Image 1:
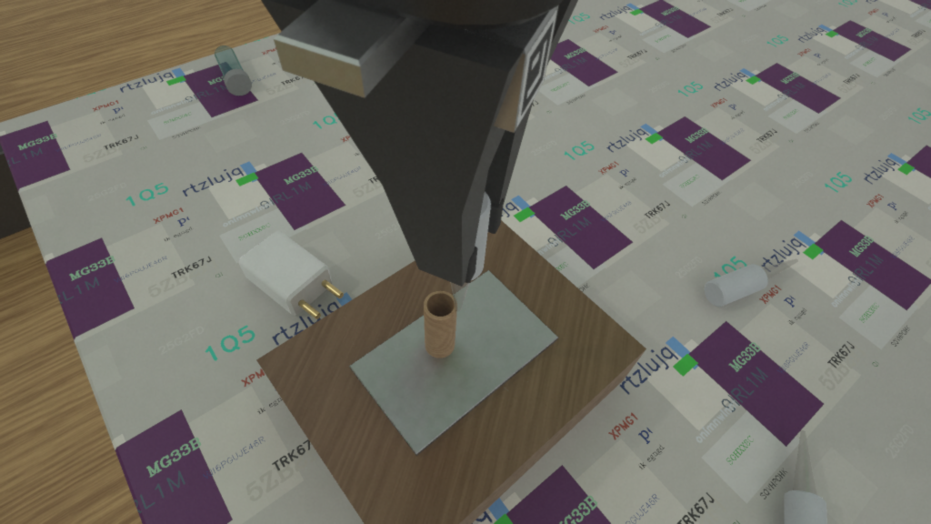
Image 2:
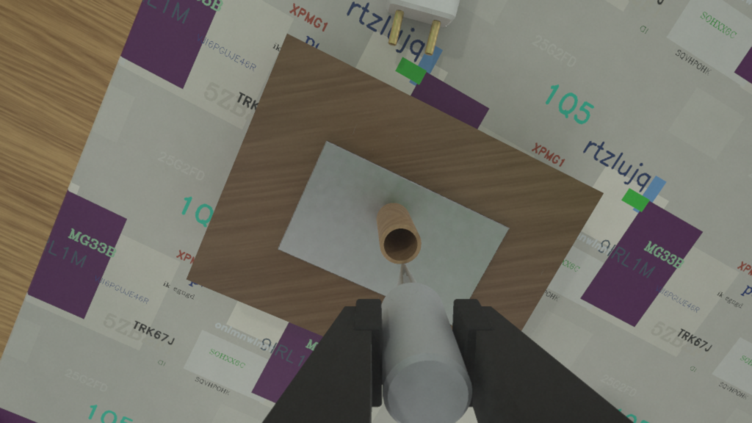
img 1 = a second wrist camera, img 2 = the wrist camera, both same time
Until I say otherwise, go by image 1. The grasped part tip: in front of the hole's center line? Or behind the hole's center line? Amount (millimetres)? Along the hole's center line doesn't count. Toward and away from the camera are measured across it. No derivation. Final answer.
2.2 mm in front
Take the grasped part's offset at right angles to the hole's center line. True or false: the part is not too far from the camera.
True
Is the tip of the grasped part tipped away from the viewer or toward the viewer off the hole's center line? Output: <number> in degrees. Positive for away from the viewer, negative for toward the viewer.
1
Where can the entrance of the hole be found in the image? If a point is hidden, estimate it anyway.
(440, 304)
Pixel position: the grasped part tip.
(458, 309)
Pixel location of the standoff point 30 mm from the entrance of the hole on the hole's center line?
(441, 266)
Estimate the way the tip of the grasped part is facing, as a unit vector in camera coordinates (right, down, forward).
[-0.04, 0.57, 0.82]
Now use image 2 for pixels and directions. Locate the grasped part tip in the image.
(403, 266)
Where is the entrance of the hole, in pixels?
(400, 244)
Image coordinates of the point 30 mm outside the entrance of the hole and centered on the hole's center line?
(409, 274)
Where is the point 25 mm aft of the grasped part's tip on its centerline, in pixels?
(408, 294)
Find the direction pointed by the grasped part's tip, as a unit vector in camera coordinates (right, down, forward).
[0.00, -0.21, 0.98]
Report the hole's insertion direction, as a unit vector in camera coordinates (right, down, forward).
[-0.03, -0.21, 0.98]
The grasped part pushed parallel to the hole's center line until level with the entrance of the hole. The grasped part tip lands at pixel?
(403, 266)
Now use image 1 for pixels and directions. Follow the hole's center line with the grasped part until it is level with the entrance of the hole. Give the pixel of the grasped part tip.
(458, 309)
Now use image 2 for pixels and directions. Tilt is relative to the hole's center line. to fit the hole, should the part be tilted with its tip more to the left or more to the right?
left
